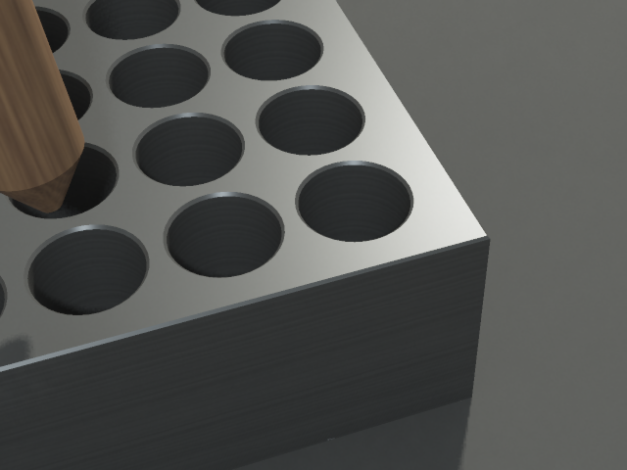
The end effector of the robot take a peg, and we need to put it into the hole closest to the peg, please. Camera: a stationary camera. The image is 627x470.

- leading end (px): (51, 205)
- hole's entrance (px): (86, 268)
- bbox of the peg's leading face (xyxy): [39, 197, 62, 212]
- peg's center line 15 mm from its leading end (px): (23, 138)
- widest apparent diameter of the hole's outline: 120 px
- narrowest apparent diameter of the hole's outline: 83 px
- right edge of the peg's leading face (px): (62, 201)
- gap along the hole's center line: 16.0 mm
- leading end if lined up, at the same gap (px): (72, 206)
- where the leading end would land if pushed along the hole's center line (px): (66, 267)
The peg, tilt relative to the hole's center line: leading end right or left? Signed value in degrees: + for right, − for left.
7
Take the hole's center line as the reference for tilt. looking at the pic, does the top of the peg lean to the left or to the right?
left
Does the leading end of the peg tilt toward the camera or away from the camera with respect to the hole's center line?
toward
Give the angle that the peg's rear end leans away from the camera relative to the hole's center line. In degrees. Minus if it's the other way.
5
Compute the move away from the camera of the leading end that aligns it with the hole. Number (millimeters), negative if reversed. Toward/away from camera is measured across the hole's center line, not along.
-1.6
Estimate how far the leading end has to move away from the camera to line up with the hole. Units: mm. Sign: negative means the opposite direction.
-1.6
